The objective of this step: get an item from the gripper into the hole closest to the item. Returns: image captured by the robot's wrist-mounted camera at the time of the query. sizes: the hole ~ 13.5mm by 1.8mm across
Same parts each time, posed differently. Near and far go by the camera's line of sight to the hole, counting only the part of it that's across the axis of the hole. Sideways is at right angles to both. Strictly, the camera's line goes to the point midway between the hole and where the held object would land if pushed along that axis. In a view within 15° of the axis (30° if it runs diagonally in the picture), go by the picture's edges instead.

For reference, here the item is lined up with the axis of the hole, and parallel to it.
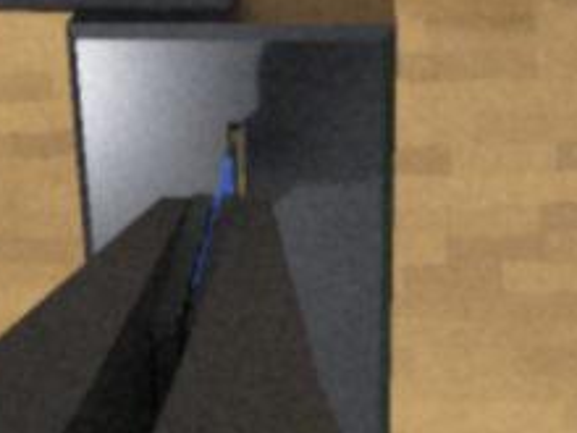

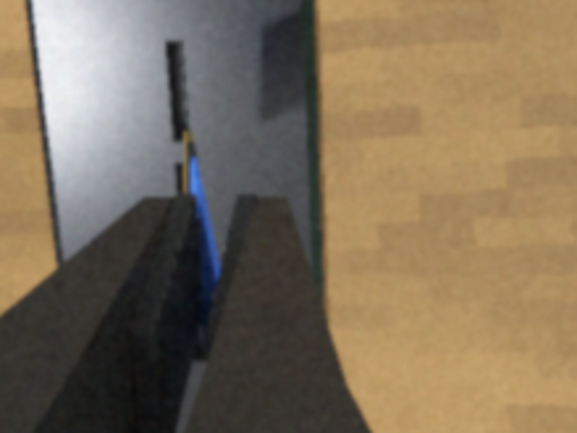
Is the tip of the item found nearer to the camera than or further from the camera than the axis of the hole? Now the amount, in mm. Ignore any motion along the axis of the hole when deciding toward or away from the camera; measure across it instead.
2.2 mm further
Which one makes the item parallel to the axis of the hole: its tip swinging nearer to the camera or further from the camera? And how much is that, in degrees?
4° nearer
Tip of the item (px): (187, 182)
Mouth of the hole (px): (177, 92)
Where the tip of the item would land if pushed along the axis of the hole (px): (208, 121)

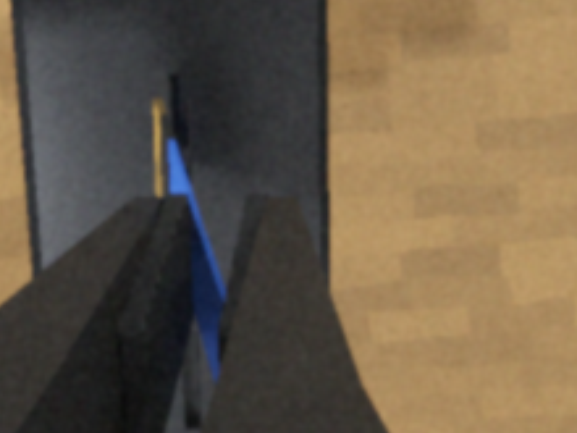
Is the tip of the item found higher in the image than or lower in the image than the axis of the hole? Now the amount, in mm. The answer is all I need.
0.0 mm
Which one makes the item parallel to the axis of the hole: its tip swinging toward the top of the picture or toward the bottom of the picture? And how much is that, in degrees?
17° down
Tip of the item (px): (158, 146)
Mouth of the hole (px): (180, 129)
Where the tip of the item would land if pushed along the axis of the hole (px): (158, 130)
